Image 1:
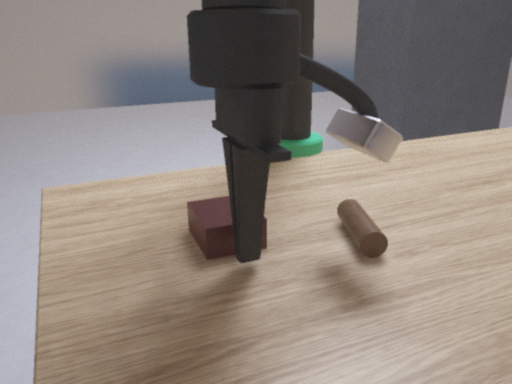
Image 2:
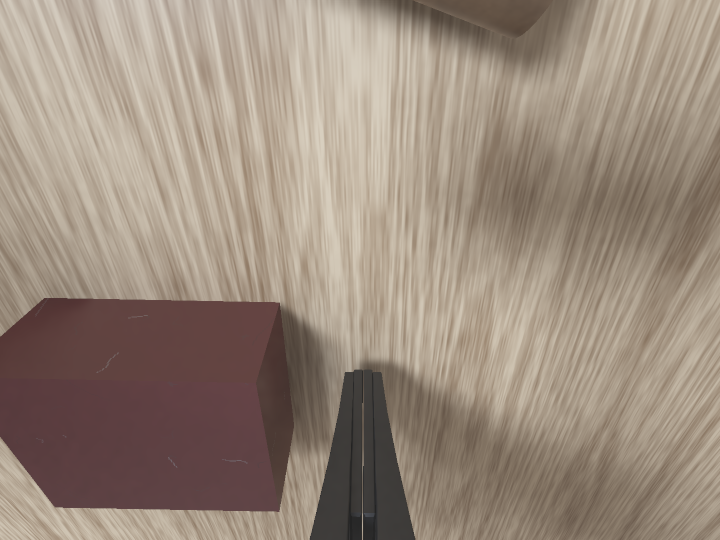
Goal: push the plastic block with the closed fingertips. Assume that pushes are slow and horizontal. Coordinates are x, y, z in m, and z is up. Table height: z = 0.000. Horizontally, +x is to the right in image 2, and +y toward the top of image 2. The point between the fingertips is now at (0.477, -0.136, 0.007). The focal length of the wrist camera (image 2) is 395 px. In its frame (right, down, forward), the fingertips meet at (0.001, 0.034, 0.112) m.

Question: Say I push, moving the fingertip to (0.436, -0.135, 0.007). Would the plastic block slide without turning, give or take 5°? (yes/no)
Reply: yes
